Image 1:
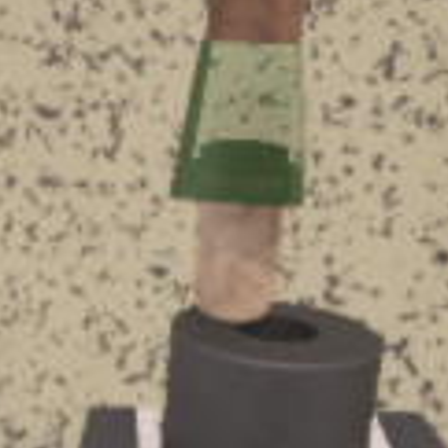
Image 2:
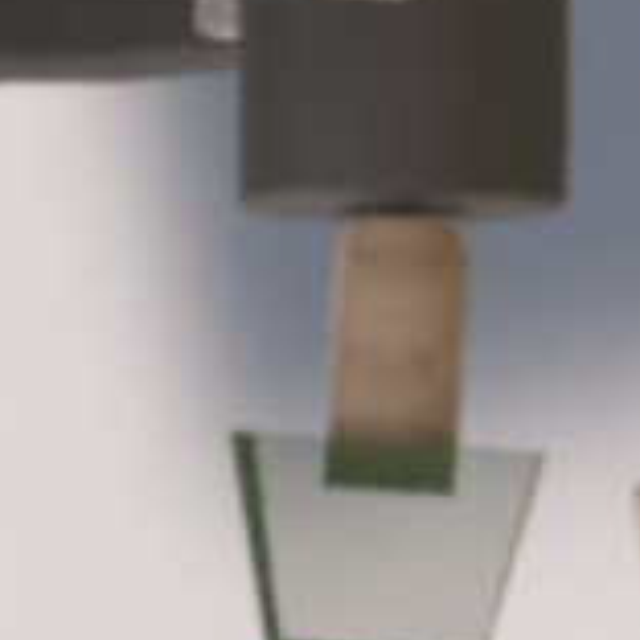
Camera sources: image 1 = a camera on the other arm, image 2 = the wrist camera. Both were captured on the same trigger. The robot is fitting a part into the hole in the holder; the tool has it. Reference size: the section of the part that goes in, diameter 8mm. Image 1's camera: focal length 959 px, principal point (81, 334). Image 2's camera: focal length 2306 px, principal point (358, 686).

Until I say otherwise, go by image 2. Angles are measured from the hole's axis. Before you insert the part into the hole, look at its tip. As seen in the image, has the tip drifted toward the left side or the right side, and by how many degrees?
The right side, 4 degrees
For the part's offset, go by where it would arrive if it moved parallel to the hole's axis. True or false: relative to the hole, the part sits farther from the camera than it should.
False
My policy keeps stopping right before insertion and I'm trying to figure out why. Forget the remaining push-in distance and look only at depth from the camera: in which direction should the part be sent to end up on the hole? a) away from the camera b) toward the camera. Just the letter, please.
a
